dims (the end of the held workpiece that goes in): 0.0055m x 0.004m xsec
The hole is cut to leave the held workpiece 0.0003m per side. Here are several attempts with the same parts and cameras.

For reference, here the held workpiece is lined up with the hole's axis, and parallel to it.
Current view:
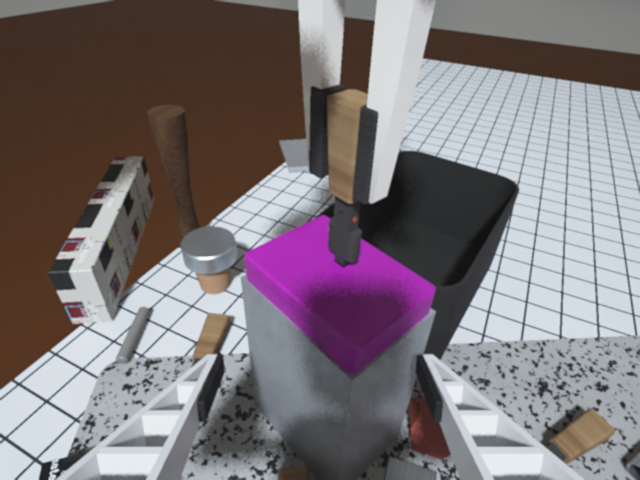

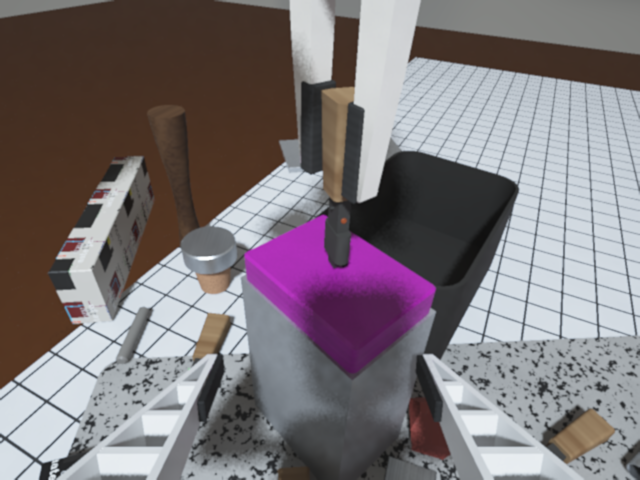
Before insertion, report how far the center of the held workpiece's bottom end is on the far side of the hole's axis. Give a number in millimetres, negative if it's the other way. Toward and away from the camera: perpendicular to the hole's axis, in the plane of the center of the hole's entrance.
-3.4
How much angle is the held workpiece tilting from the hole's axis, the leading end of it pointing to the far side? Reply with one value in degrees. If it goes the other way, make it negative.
-2.1
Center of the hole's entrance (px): (342, 261)
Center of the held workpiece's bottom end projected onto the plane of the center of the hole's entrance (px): (334, 266)
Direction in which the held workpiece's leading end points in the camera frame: [-0.04, 0.81, 0.59]

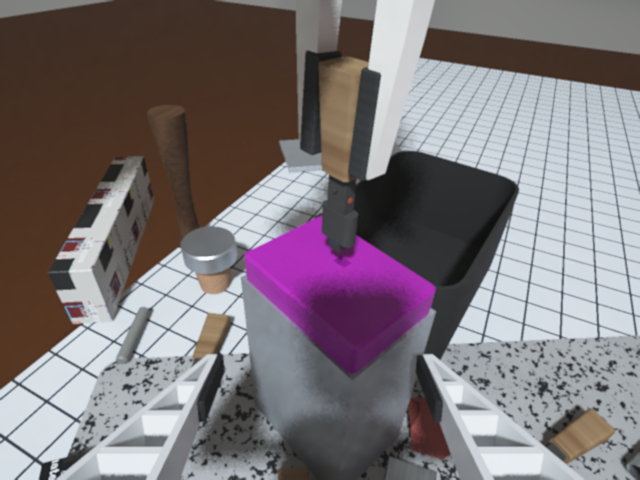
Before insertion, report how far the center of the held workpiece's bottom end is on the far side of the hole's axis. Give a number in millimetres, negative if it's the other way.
-5.4
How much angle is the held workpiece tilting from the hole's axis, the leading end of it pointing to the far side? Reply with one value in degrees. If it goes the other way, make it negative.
0.0
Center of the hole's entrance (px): (342, 261)
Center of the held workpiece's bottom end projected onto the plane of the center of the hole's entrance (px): (335, 270)
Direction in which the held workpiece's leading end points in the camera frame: [-0.03, 0.79, 0.61]

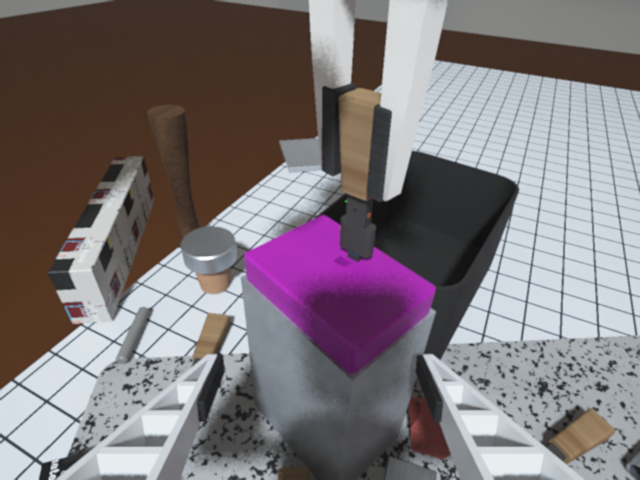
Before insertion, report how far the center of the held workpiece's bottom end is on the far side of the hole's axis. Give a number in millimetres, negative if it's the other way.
+3.4
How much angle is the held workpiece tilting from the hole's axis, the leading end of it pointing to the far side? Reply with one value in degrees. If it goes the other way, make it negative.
+0.8
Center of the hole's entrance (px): (342, 261)
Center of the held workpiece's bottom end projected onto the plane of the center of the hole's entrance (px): (355, 257)
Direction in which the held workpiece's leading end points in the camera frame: [-0.01, 0.78, 0.62]

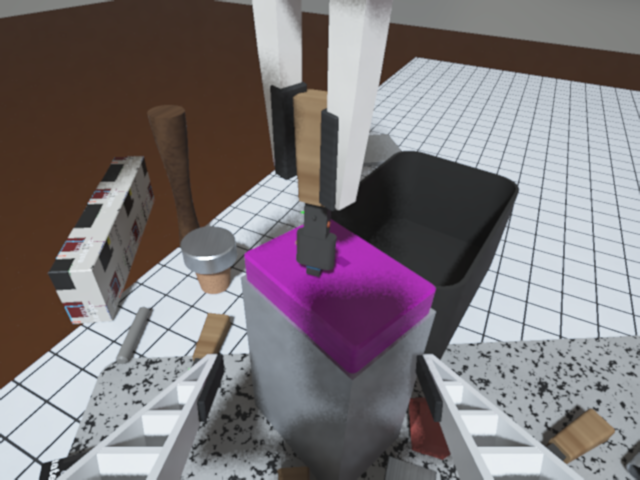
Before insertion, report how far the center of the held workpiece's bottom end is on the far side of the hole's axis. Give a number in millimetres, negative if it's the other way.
-10.4
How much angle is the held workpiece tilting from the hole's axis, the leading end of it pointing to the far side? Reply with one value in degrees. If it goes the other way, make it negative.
-4.0
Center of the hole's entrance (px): (342, 261)
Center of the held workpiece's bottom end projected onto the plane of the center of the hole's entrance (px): (314, 277)
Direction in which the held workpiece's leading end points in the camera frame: [-0.05, 0.83, 0.56]

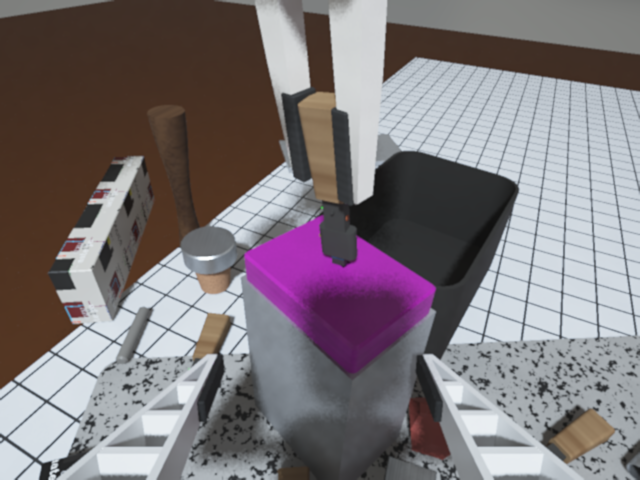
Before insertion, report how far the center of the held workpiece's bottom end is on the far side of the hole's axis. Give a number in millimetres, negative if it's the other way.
-0.8
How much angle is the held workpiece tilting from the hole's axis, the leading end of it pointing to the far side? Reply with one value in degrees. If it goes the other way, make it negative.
+1.2
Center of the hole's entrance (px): (342, 261)
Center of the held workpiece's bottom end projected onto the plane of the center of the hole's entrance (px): (340, 262)
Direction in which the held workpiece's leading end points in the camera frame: [0.09, 0.78, 0.62]

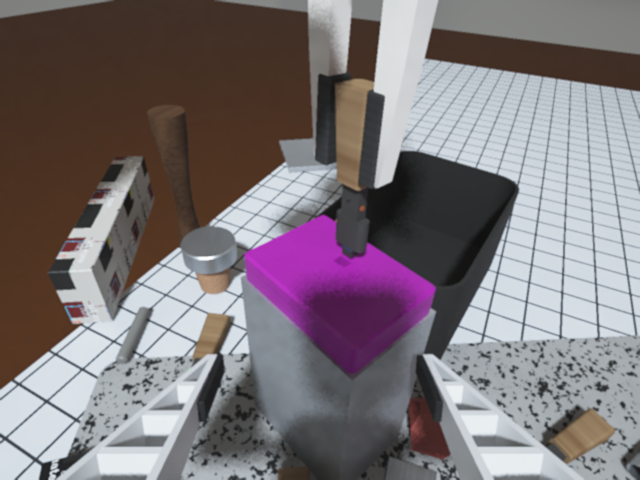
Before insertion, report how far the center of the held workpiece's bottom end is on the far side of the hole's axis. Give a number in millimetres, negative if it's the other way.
+2.8
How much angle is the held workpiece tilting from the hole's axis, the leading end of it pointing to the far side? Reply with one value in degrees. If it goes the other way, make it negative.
-3.8
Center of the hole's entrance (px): (342, 261)
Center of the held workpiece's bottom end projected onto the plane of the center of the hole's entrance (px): (349, 258)
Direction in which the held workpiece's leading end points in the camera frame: [-0.03, 0.83, 0.56]

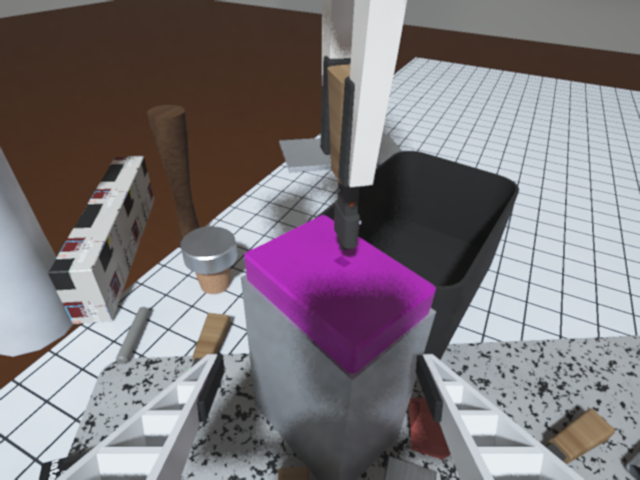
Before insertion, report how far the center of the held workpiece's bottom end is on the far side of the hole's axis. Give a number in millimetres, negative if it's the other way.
-1.1
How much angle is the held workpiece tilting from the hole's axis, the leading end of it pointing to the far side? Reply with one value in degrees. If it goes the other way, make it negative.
+2.5
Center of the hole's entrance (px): (342, 261)
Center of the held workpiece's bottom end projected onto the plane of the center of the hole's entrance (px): (343, 263)
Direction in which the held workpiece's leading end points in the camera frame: [-0.01, 0.76, 0.65]
